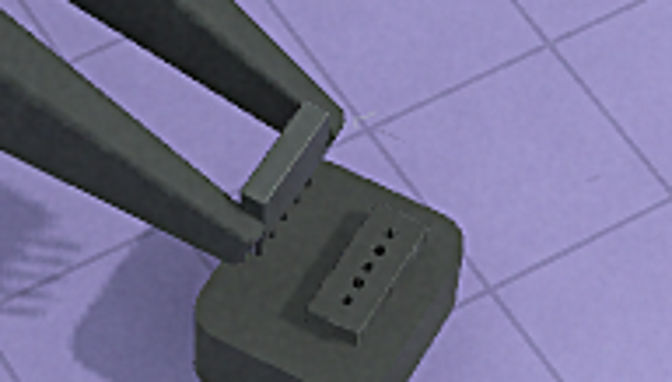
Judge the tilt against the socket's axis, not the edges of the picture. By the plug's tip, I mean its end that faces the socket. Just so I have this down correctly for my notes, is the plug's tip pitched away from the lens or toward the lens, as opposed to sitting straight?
Away

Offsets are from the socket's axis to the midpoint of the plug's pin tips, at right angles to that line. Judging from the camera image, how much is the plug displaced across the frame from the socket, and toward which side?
20 mm toward the left

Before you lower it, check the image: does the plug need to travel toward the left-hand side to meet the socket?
No

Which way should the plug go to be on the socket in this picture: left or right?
right

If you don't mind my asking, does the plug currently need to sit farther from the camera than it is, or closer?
closer

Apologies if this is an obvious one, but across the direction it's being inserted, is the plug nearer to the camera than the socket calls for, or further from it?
further

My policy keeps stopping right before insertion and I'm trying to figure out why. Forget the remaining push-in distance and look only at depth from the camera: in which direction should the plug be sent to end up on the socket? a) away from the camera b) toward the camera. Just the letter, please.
b
